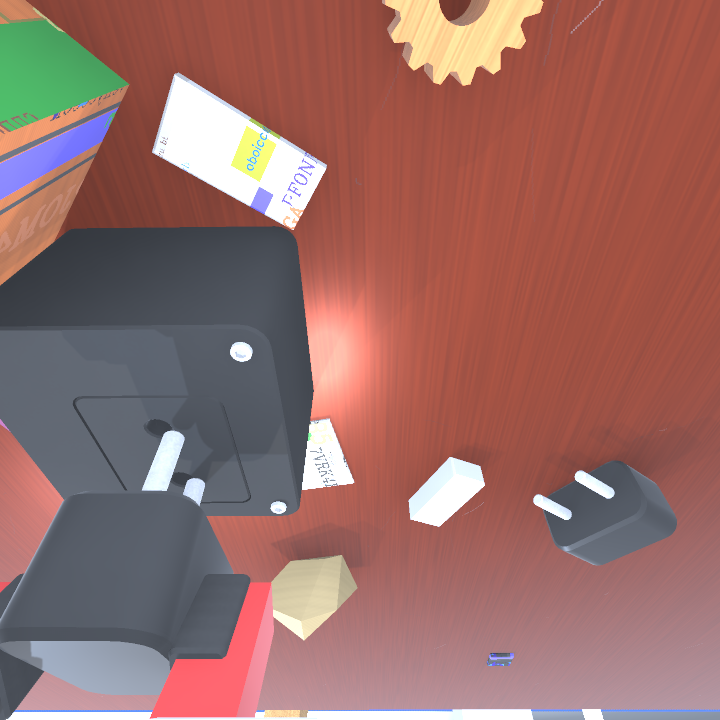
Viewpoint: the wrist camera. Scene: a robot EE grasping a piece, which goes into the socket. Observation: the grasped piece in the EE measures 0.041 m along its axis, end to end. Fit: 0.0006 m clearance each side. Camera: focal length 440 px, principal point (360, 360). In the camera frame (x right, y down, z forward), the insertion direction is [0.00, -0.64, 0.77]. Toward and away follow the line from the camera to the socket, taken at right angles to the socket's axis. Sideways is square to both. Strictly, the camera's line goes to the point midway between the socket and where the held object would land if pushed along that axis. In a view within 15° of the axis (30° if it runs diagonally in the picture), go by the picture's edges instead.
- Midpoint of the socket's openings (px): (171, 456)
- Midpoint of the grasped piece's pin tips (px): (186, 459)
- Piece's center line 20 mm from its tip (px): (158, 545)
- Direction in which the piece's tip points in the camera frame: [0.00, -0.69, 0.72]
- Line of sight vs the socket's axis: 56 degrees
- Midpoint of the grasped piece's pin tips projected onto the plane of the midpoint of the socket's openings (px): (187, 456)
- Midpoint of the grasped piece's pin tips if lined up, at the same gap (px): (170, 459)
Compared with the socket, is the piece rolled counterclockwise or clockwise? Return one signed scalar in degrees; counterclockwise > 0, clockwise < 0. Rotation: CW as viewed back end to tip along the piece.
-1
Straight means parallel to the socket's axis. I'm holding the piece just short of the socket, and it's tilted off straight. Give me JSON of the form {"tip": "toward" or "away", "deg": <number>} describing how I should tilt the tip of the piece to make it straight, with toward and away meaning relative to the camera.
{"tip": "away", "deg": 3}
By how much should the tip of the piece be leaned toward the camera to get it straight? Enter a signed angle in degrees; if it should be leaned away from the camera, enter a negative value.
-3°
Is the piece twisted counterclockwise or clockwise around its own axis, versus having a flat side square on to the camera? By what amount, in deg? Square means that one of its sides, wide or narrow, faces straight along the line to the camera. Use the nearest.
24 degrees counterclockwise
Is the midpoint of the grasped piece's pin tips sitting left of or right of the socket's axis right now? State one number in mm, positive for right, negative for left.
3.5
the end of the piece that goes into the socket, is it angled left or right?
left
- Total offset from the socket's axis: 3.8 mm
